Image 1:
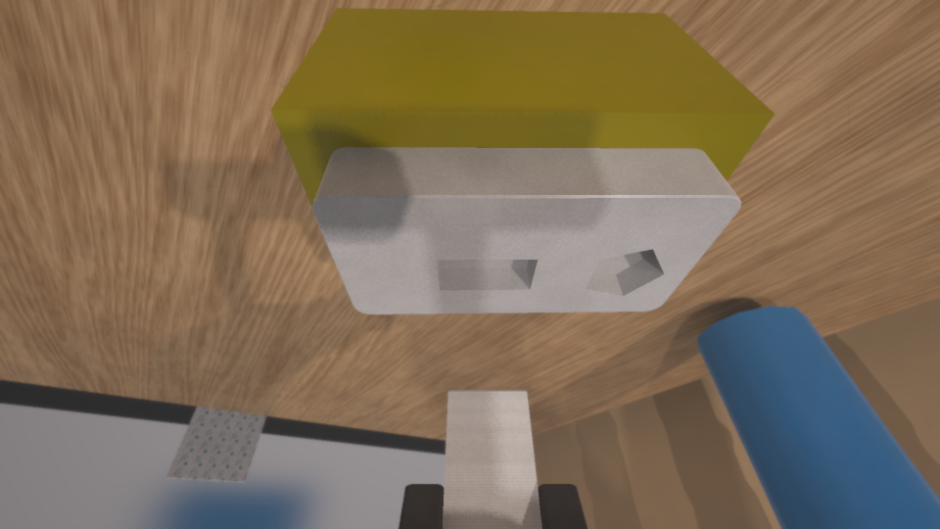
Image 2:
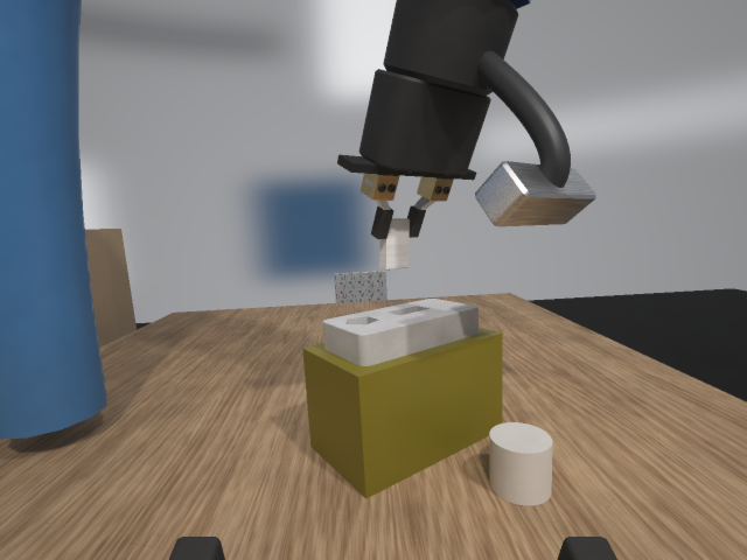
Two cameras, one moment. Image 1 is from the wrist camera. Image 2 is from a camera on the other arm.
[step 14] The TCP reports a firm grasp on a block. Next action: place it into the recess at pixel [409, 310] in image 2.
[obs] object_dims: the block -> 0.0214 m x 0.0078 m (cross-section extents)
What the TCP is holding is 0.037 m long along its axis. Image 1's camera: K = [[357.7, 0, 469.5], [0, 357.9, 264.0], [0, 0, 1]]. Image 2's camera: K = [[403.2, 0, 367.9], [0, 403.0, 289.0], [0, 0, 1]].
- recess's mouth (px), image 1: (486,275)
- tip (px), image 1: (486,394)
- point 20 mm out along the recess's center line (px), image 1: (490,336)
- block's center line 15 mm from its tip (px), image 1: (488,453)
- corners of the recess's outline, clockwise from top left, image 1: (437,259), (538,259), (530,289), (439,290)
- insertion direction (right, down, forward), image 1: [-0.03, -0.78, 0.63]
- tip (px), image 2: (394,268)
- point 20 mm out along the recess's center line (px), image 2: (408,283)
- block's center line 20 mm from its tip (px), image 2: (394,241)
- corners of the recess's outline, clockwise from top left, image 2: (387,312), (417,305), (430,308), (400,315)
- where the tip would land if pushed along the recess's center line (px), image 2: (395,307)
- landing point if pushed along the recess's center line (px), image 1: (482,305)

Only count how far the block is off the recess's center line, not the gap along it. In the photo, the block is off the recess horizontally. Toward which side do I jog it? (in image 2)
The right side

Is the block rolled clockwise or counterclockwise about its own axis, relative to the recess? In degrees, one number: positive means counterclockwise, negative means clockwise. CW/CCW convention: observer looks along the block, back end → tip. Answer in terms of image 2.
1.1

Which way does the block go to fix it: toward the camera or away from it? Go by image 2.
Toward the camera, 13.0 mm.

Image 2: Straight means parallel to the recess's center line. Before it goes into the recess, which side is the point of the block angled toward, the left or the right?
It's angled toward the left.

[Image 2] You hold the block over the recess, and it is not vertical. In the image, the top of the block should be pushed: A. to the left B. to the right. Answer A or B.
A

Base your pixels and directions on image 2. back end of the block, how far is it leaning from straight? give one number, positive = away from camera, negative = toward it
-2.4°

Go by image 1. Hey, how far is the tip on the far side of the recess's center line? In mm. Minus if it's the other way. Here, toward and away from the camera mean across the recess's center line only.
16.2

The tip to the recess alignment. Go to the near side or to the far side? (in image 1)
near side

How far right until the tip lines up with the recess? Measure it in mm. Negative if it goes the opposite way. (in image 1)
1.9
